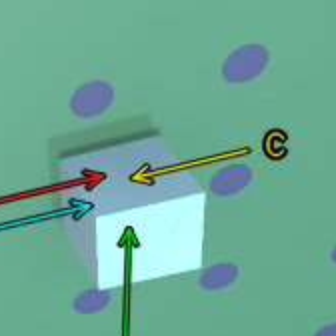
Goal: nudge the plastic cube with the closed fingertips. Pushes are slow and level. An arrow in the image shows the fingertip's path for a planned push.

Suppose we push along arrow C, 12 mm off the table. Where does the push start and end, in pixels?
From (247, 150) to (133, 177)

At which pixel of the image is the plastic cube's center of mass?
(128, 212)

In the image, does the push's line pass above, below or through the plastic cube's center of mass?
Above it

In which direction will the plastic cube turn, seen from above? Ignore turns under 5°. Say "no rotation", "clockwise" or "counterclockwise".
counterclockwise
